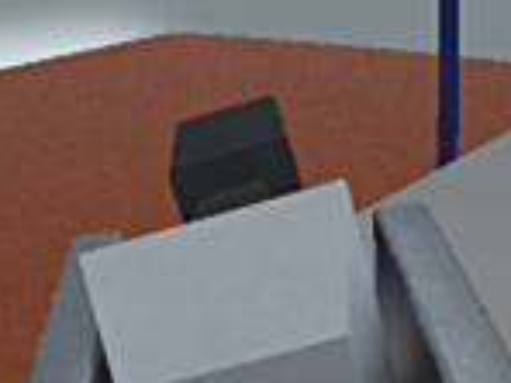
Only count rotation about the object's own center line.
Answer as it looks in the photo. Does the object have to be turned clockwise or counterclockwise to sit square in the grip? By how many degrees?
10.9° clockwise
